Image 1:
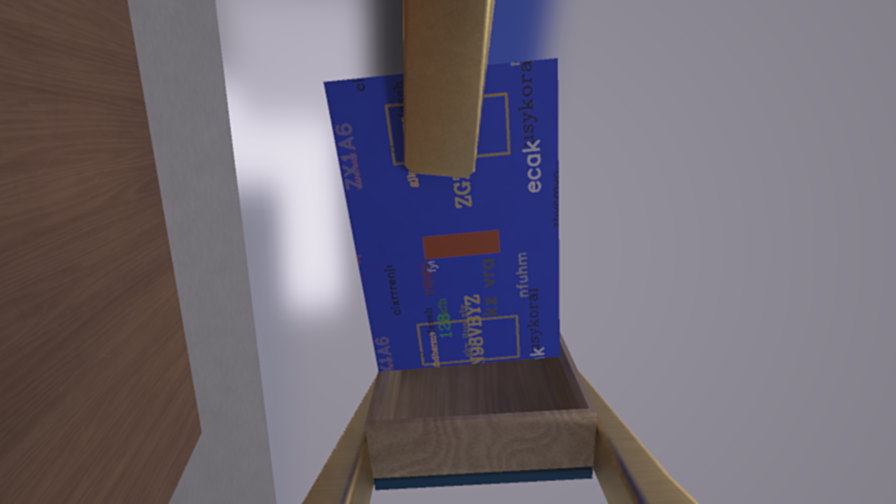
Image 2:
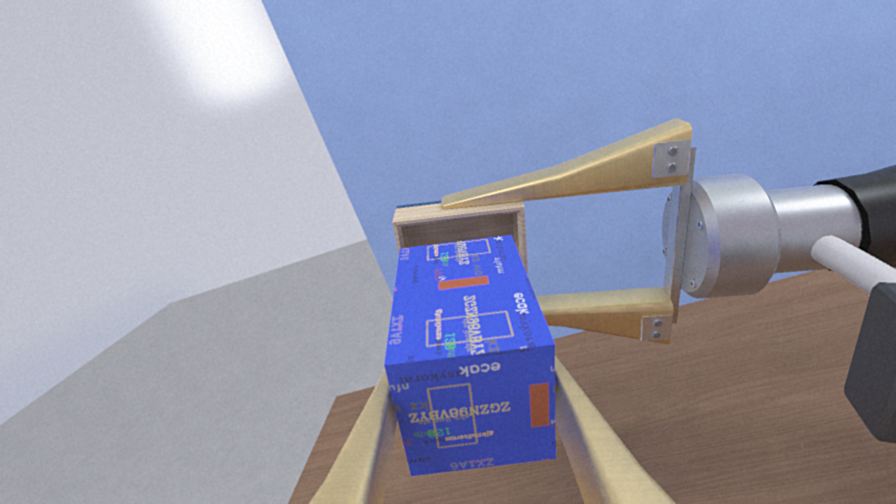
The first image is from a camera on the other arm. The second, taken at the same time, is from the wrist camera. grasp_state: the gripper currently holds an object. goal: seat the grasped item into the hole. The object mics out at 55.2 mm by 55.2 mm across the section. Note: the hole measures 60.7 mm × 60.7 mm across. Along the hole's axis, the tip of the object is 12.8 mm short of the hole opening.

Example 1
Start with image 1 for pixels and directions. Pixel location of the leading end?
(465, 317)

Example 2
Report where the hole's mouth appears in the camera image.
(474, 352)

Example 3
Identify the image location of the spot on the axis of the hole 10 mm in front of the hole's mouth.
(472, 328)

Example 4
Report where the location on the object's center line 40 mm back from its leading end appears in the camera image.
(455, 211)

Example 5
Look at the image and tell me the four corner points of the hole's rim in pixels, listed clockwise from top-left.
(400, 315), (540, 307), (580, 404), (378, 415)

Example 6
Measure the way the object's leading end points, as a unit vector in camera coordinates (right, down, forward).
[0.09, 0.93, 0.36]

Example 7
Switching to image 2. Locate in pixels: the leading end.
(461, 289)

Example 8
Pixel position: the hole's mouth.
(465, 272)

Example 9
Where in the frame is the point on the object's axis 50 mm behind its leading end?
(469, 353)

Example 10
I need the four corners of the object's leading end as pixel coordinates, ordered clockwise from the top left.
(399, 248), (511, 235), (516, 325), (416, 337)

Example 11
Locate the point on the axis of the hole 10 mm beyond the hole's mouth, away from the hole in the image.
(466, 281)

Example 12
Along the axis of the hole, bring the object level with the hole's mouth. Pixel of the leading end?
(460, 277)

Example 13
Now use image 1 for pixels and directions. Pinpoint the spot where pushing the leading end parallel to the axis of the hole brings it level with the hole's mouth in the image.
(467, 347)

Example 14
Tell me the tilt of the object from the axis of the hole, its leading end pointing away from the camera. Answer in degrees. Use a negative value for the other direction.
1

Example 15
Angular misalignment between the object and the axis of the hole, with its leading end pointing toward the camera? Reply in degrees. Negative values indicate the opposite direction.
-1

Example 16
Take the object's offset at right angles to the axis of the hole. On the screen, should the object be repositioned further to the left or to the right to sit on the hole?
It should be repositioned further to the right.

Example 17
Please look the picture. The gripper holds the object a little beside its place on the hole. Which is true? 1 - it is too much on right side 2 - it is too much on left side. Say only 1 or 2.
2

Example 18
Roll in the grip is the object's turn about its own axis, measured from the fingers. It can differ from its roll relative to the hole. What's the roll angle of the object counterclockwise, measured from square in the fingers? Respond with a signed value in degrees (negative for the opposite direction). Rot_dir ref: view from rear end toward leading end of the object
4

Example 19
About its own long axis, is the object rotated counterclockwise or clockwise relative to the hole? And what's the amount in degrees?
0°

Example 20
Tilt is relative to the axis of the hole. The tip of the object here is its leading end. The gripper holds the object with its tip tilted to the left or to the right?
The tip is tilted to the right.

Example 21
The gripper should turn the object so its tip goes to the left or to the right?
So the tip goes to the left.

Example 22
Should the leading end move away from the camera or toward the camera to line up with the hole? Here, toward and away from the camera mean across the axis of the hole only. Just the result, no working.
Toward
